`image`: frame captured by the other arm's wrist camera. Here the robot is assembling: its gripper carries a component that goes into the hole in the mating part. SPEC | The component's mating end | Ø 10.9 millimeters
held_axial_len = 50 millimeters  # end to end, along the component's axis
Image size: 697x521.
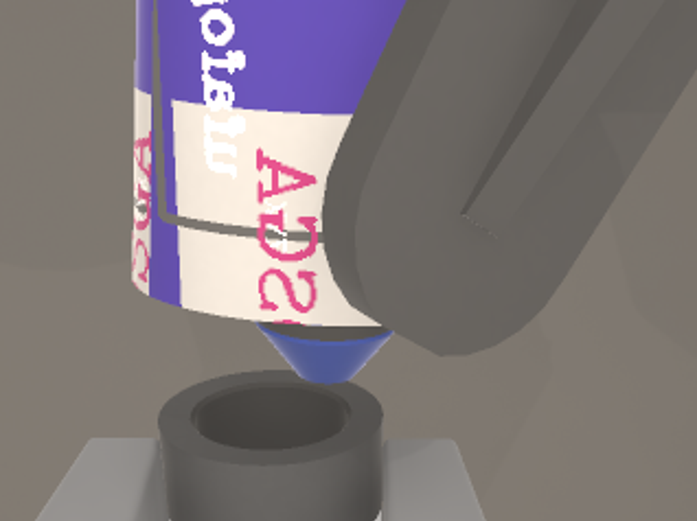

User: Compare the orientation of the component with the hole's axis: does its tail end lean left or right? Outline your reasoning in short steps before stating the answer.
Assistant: Tip at (326, 371)
20 mm back along its center line: (331, 94)
If it were straight, that would be at (322, 94)
The difference has a component of 9.4 px right
At about 14.93 px/mm, that's 9.4 / 14.93 = 0.6 mm
Its tail end leans asin(0.6 / 20) = 2° that way, so its tip points left
=> right

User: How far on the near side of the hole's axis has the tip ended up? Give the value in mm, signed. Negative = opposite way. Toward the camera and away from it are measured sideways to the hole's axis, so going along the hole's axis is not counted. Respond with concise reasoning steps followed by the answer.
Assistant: Tip at (326, 371), hole at (271, 413)
Gap along the axis ≈ 4.9 mm
Pushed straight in, it lands at (327, 429)
Its miss has a component of 17.6 px to the near side
Scale that way ≈ 5.33 px/mm
Offset = 17.6 / 5.33 = 3.3 mm
=> 3.3

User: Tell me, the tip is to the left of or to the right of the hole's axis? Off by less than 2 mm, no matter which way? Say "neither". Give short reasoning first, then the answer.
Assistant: Tip at (326, 371), hole at (271, 413)
Gap along the axis ≈ 4.9 mm
Pushed straight in, it lands at (327, 429)
Its miss has a component of 55.3 px right
Scale that way ≈ 12.41 px/mm
Offset = 55.3 / 12.41 = 4.5 mm
=> right

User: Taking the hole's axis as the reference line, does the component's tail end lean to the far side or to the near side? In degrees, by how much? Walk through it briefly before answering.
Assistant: Tip at (326, 371)
20 mm back along its center line: (331, 94)
If it were straight, that would be at (322, 94)
The difference has a component of 0.5 px to the near side
At about 2.45 px/mm, that's 0.5 / 2.45 = 0.2 mm
Its tail end leans asin(0.2 / 20) = 1° that way, so its tip points to the far side
=> near side, 1°

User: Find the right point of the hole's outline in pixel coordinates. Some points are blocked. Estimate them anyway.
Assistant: (347, 411)

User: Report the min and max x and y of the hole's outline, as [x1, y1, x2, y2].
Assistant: [194, 383, 346, 447]

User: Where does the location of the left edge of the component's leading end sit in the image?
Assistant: (297, 371)

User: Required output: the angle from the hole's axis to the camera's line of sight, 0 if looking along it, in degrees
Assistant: 65°

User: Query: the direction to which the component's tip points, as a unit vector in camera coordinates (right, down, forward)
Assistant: [-0.04, 0.85, 0.52]

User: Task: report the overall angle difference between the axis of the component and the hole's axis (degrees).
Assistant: 2°
